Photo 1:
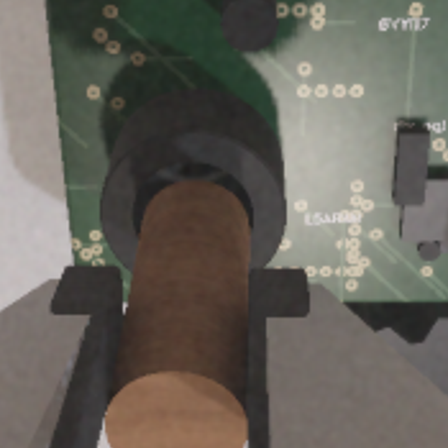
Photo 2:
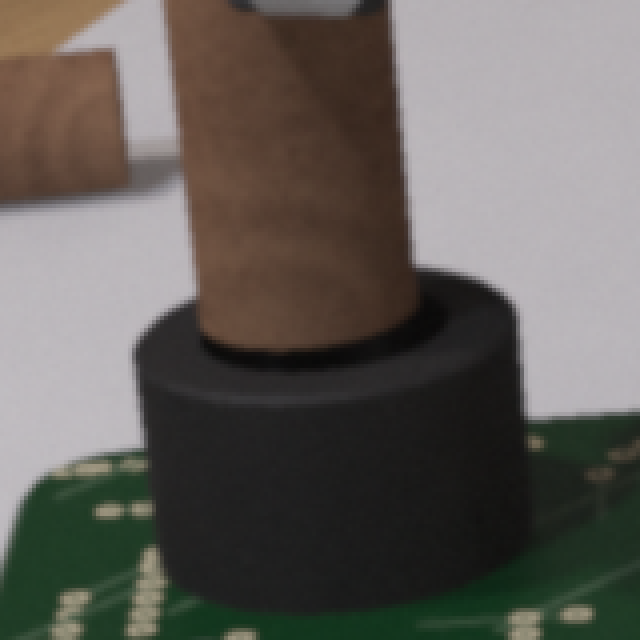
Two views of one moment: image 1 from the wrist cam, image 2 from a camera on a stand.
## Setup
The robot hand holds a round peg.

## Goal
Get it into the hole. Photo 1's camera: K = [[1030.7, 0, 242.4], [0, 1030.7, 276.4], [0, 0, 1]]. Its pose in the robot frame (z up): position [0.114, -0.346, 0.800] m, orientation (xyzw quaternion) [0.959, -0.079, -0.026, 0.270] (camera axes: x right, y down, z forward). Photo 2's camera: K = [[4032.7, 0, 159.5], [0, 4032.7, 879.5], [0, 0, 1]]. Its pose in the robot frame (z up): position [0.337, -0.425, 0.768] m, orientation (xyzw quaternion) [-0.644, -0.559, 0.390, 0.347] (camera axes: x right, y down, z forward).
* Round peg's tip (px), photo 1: [195, 228]
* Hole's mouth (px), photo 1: [193, 217]
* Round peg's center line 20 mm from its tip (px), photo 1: [187, 313]
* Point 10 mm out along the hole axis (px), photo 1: [189, 256]
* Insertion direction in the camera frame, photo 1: [0.01, -0.52, 0.85]
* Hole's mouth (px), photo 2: [324, 327]
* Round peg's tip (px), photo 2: [308, 309]
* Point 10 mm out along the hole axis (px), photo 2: [308, 174]
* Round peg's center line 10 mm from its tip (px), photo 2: [292, 156]
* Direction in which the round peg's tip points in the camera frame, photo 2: [0.12, 0.88, 0.45]
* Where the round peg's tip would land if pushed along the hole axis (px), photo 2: [311, 330]
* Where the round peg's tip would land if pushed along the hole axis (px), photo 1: [196, 222]
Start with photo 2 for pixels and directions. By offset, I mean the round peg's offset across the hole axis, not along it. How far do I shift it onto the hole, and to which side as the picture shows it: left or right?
0.8 mm to the right
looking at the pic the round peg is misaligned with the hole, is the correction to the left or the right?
to the right
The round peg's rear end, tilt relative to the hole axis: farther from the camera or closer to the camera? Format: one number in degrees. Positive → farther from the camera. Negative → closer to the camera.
0
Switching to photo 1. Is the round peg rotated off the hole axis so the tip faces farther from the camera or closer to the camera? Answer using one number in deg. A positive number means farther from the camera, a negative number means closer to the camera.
0
